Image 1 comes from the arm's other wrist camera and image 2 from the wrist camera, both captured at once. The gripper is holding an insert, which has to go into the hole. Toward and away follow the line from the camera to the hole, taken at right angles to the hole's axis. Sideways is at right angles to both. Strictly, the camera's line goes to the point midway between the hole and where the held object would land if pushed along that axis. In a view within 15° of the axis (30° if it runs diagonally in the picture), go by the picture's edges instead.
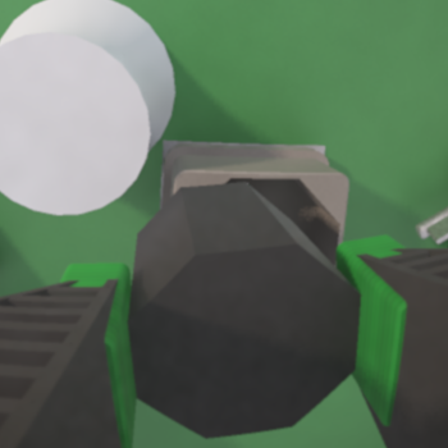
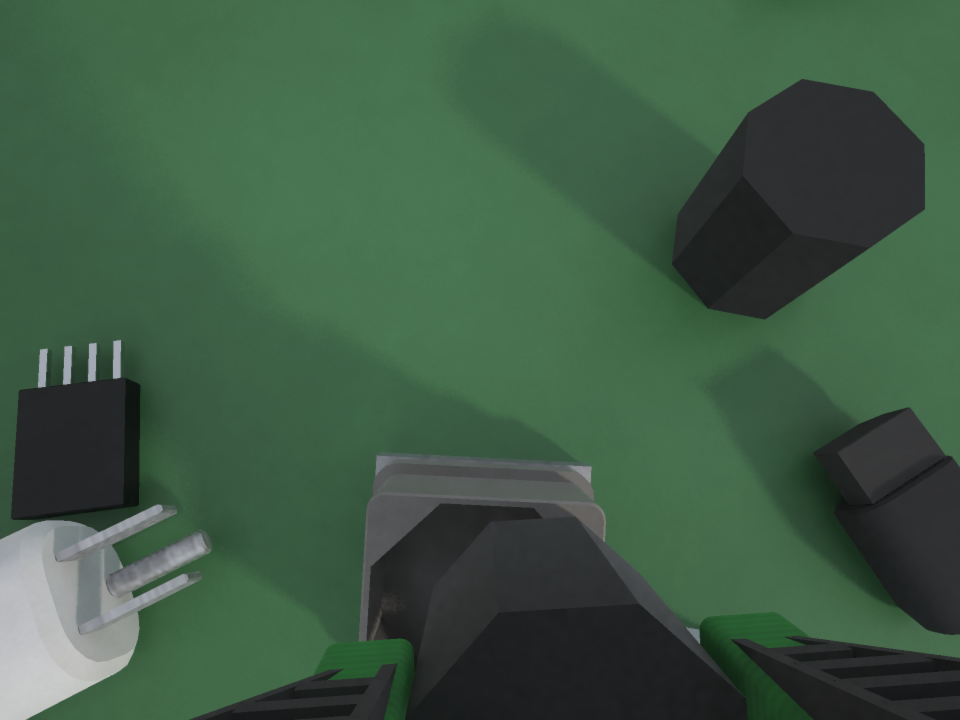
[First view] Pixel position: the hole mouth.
(259, 257)
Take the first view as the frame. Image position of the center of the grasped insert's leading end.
(216, 257)
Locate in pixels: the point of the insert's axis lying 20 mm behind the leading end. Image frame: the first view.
(231, 299)
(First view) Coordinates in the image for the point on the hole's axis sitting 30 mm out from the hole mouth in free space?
(294, 324)
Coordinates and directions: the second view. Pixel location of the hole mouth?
(481, 619)
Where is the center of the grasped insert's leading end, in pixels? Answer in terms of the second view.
(539, 623)
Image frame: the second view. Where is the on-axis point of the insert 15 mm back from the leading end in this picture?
(551, 669)
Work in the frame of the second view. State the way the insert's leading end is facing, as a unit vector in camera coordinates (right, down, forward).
[0.00, 0.04, 1.00]
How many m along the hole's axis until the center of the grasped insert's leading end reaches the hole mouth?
0.0004 m
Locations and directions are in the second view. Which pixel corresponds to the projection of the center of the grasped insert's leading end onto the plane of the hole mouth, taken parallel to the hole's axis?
(539, 622)
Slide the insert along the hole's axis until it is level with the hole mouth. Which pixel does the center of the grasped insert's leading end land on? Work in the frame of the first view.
(216, 257)
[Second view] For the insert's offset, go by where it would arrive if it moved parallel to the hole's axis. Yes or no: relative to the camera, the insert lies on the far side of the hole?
Yes
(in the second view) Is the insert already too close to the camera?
No
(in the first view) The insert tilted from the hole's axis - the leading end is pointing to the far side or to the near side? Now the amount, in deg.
Near side, 0.4 deg
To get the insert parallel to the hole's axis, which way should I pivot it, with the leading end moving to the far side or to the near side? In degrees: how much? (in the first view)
Far side, 0.4 deg
